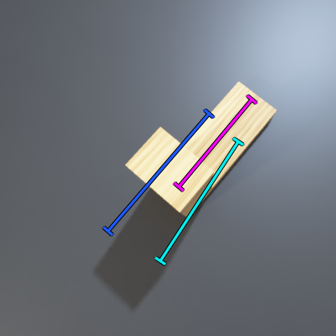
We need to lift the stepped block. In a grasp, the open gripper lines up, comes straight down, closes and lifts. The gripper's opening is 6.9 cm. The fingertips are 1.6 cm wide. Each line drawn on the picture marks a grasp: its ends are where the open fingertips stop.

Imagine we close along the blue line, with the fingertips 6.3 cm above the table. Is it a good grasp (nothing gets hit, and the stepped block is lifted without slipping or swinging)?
Yes
